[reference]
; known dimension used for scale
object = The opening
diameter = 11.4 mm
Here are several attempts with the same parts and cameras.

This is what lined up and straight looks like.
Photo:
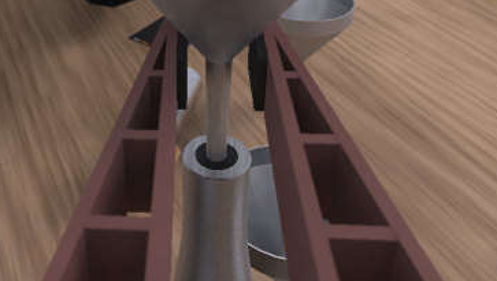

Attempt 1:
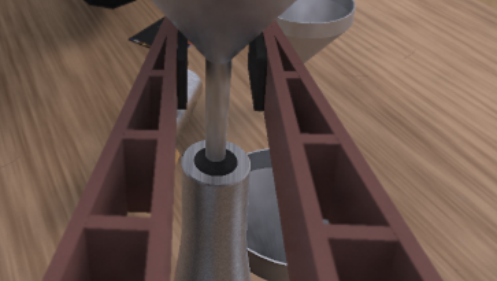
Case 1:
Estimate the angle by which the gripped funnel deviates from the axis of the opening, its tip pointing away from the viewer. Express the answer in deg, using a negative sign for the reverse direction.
0
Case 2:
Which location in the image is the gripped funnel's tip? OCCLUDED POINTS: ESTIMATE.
[215, 155]
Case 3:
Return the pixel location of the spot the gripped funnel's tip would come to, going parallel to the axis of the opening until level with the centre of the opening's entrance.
[215, 156]
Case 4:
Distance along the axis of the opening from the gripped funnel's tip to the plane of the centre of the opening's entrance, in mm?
0.6 mm

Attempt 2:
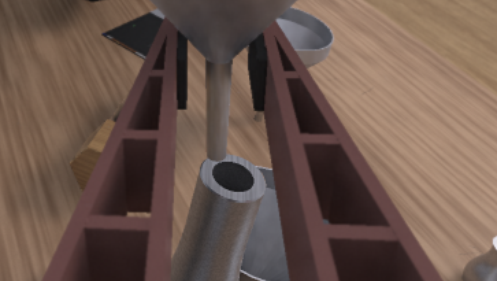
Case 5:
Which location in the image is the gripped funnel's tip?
[216, 154]
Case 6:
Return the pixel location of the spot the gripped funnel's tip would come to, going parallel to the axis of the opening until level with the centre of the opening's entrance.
[211, 172]
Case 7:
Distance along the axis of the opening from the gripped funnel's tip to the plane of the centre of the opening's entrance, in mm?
6.4 mm

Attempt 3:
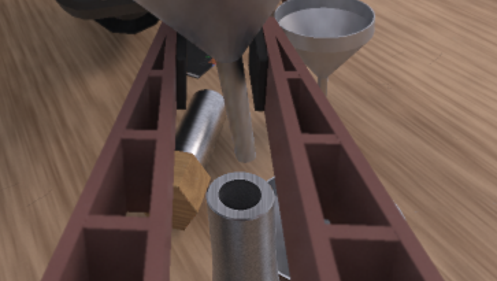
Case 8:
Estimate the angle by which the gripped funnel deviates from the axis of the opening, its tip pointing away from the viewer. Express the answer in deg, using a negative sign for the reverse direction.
-1
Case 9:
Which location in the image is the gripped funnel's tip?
[246, 156]
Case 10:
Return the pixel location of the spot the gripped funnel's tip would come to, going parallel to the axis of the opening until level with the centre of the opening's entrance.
[248, 190]
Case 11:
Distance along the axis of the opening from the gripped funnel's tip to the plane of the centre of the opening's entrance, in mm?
11.8 mm

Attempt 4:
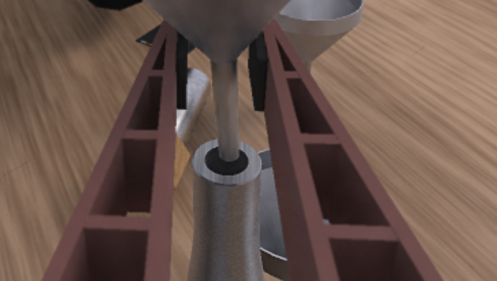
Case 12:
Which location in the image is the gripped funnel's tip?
[229, 154]
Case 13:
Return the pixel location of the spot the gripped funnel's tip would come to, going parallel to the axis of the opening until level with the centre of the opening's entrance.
[229, 155]
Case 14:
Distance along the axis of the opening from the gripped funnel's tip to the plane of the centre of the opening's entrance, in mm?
0.3 mm

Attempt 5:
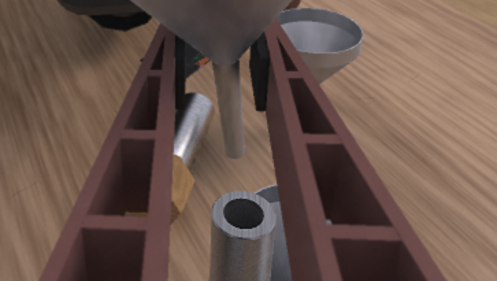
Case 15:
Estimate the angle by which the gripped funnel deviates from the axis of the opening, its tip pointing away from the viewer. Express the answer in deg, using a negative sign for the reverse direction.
3
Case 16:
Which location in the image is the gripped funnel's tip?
[235, 151]
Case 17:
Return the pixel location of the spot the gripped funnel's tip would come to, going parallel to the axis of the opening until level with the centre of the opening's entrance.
[232, 213]
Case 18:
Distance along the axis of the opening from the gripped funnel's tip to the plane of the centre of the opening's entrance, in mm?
22.6 mm

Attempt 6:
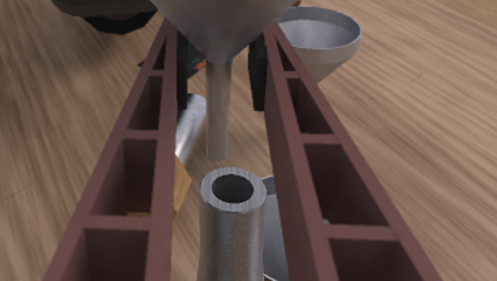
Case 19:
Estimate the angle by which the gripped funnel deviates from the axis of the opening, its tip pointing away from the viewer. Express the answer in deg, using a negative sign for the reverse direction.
2
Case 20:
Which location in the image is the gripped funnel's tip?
[216, 154]
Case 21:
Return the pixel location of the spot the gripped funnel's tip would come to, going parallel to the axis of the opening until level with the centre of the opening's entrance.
[216, 188]
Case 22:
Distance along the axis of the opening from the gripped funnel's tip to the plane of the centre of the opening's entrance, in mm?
11.6 mm

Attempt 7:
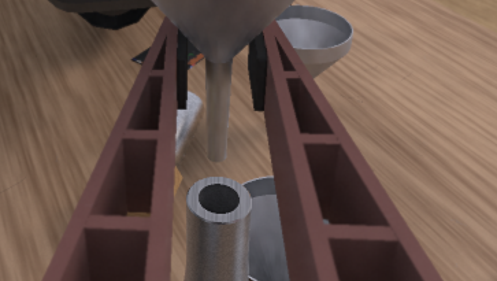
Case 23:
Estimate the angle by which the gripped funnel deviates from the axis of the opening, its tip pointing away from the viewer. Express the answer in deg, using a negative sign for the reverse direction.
0
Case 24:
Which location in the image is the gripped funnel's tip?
[216, 155]
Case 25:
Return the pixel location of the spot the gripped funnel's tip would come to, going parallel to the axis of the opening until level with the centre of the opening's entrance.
[215, 201]
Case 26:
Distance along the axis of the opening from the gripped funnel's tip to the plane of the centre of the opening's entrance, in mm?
16.2 mm
